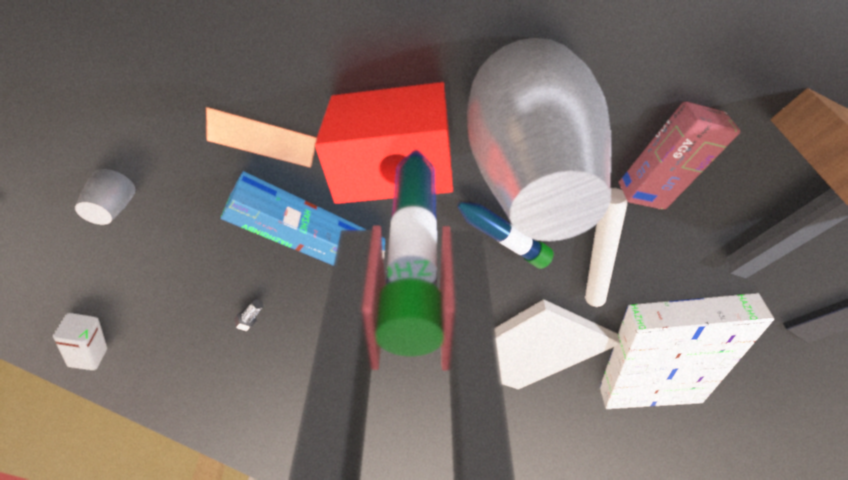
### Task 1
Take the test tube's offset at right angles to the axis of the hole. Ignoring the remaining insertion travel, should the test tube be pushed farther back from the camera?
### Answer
Yes.

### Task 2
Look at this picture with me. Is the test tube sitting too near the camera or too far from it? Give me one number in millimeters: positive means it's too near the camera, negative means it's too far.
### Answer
+18.9 mm

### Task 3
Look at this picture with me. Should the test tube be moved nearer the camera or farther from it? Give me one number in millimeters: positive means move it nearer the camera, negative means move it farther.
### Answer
-18.9 mm

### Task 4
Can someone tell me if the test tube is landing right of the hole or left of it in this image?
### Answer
It's landing right of it.
